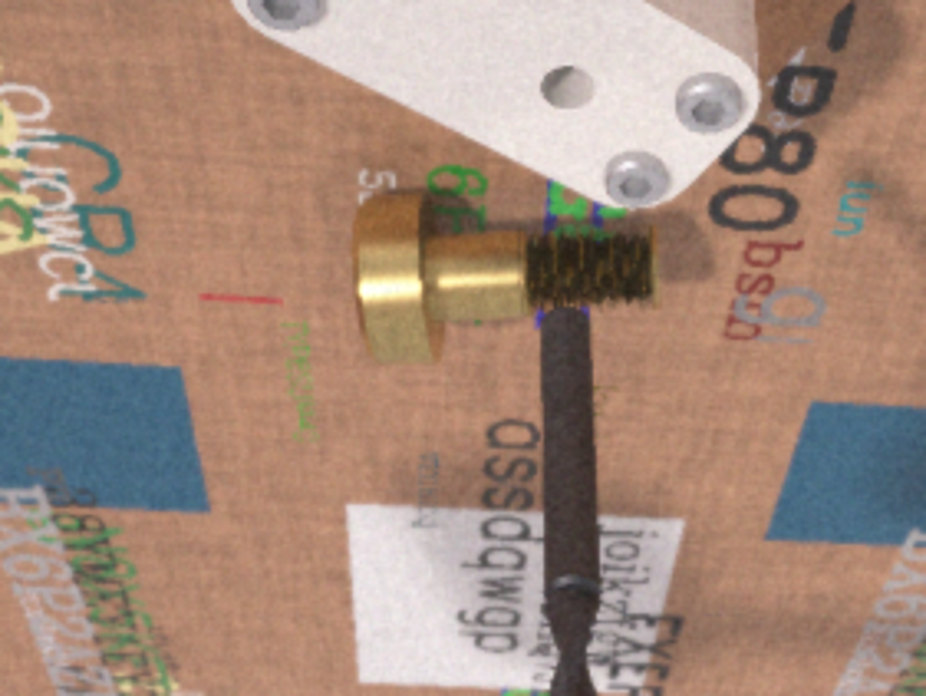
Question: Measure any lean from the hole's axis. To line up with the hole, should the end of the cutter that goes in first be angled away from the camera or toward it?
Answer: toward
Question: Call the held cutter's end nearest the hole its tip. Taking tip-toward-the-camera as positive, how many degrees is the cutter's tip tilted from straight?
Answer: -6 degrees
